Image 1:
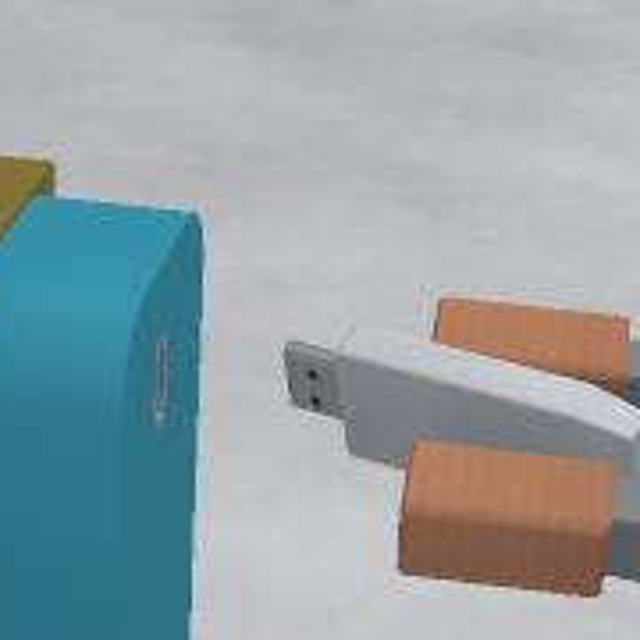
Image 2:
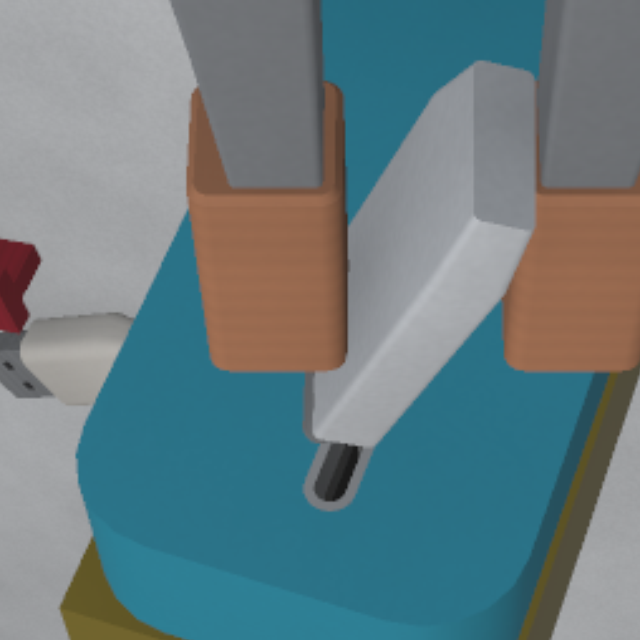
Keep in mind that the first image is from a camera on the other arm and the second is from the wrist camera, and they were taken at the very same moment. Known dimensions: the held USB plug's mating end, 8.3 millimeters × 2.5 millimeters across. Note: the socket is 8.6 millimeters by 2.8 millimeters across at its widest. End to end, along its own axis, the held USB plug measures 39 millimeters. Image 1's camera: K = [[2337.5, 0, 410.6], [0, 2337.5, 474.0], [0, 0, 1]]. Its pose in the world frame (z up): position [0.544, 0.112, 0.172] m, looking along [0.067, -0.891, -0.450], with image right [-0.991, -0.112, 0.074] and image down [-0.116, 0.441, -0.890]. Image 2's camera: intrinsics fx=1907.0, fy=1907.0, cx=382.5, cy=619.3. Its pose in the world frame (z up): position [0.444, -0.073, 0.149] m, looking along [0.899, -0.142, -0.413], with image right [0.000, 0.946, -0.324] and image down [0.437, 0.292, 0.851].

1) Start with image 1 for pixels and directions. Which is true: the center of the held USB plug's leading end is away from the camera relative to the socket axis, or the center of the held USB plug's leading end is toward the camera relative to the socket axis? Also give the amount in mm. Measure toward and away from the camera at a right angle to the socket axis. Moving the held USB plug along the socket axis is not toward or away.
toward, 0.3 mm

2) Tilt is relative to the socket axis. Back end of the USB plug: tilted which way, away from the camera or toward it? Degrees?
Toward the camera, 18.9°

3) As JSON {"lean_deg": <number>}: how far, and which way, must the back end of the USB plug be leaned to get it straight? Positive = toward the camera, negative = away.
{"lean_deg": -18.9}

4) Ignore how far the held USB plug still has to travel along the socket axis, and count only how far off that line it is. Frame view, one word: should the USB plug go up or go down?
down

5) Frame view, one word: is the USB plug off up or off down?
up

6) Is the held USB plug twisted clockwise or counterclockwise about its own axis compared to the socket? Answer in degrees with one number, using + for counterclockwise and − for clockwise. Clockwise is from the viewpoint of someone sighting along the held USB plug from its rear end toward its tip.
18.9

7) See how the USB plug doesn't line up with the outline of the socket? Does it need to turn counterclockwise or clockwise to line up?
clockwise

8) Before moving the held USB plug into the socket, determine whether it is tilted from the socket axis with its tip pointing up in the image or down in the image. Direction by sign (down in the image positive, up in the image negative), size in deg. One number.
-8.1

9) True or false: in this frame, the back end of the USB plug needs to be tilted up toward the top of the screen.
True
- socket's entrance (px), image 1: (160, 383)
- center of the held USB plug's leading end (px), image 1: (291, 372)
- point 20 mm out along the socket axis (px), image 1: (352, 405)
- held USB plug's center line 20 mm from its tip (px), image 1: (466, 421)
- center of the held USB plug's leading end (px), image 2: (317, 397)
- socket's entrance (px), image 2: (341, 460)
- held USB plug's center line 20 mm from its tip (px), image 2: (402, 282)
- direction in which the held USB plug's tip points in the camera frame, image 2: [-0.33, 0.30, 0.89]
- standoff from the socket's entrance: 13.4 mm
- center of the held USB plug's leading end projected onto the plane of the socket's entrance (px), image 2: (322, 481)
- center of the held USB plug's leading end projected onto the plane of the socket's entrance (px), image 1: (162, 357)

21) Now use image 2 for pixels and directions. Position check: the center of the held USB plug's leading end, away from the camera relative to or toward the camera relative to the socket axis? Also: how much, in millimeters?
toward, 2.0 mm

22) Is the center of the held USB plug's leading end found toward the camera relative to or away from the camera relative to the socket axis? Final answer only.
toward
